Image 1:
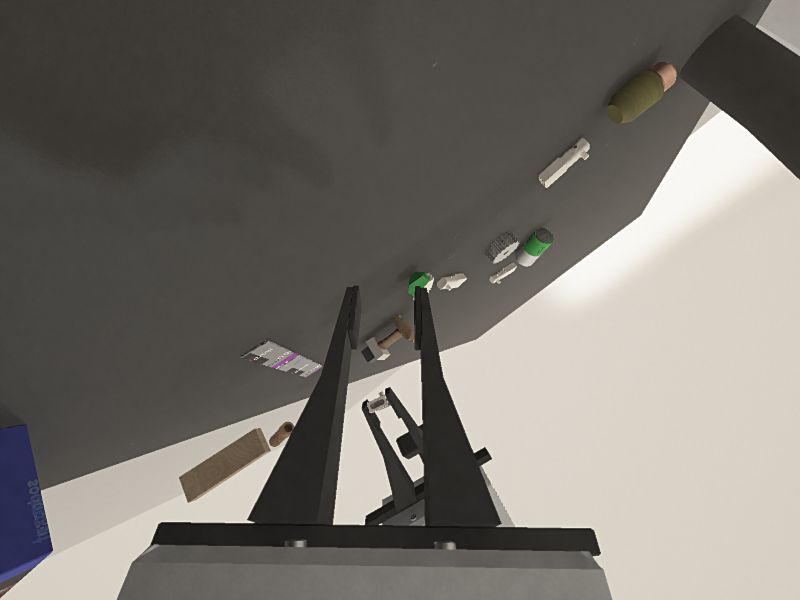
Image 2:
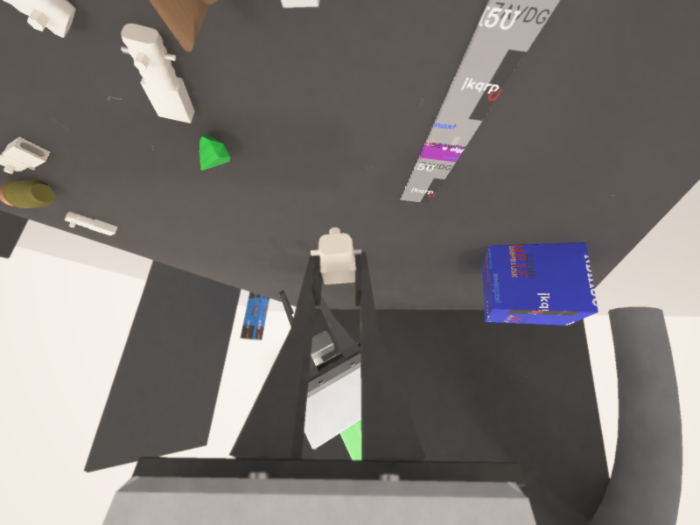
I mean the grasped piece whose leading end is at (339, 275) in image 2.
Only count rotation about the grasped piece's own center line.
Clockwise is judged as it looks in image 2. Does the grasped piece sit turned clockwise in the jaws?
no
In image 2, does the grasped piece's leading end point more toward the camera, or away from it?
away
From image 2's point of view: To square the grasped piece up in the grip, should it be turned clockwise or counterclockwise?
clockwise
